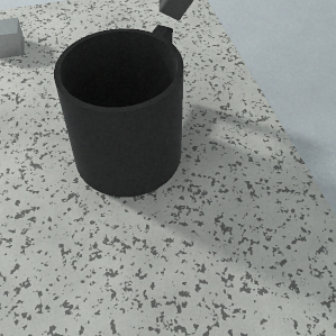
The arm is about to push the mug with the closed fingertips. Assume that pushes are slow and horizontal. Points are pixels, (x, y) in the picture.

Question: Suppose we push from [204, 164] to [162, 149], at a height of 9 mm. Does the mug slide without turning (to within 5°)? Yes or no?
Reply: Yes
